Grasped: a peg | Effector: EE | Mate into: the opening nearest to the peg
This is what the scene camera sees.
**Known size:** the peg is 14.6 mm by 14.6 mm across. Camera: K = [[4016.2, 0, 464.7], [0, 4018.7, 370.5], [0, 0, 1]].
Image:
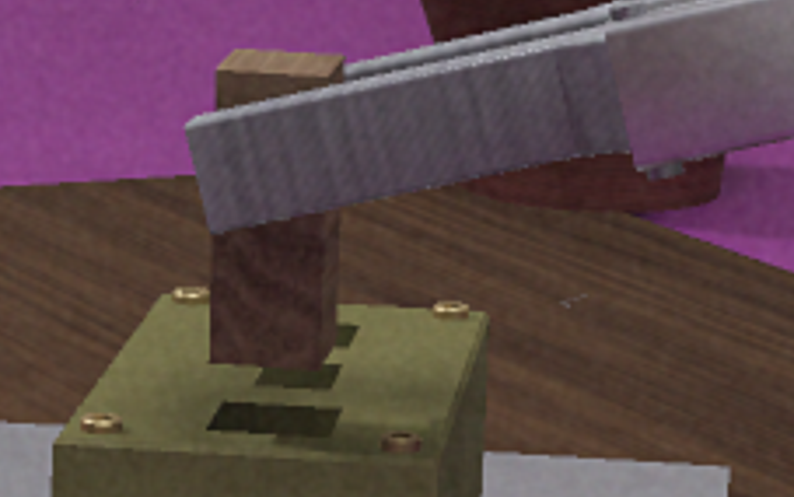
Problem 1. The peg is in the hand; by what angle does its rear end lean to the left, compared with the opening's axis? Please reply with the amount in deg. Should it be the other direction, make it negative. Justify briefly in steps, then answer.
Tip at (273, 352)
30 mm back along its center line: (279, 129)
If it were straight, that would be at (280, 127)
The difference has a component of 1.2 px to the left
At about 7.71 px/mm, that's 1.2 / 7.71 = 0.2 mm
Its rear end leans asin(0.2 / 30) = 0° that way
So: 0
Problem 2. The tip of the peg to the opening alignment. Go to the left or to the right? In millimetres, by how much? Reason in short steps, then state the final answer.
Tip at (273, 352), opening at (275, 419)
Gap along the axis ≈ 10.0 mm
Pushed straight in, it lands at (271, 426)
Its miss has a component of 3.9 px to the left
Scale that way ≈ 7.54 px/mm
Offset = 3.9 / 7.54 = 0.5 mm
So: 0.5 mm right
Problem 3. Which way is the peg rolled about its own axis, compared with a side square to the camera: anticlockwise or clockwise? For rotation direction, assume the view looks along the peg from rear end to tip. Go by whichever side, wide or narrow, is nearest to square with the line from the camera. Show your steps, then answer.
Across its tip, its midline runs from (218, 348) to (328, 356)
Square to the camera, that would run from (218, 351) to (328, 354)
So it's rolled about 9° clockwise
So: clockwise
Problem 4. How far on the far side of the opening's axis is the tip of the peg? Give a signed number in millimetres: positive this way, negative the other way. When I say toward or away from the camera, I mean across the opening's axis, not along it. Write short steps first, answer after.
Tip at (273, 352), opening at (275, 419)
Gap along the axis ≈ 10.0 mm
Pushed straight in, it lands at (271, 426)
Its miss has a component of 6.9 px nearer to the camera
Scale that way ≈ 1.84 px/mm
Offset = 6.9 / 1.84 = 3.8 mm
So: -3.8
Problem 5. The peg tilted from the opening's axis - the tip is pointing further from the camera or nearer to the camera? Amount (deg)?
2° further
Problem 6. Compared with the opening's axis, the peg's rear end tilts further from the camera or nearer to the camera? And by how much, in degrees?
2° nearer
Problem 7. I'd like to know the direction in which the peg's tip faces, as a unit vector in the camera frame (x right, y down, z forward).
[-0.04, 0.96, 0.27]
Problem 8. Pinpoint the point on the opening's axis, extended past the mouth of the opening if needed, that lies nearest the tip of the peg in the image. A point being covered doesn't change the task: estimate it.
(277, 346)
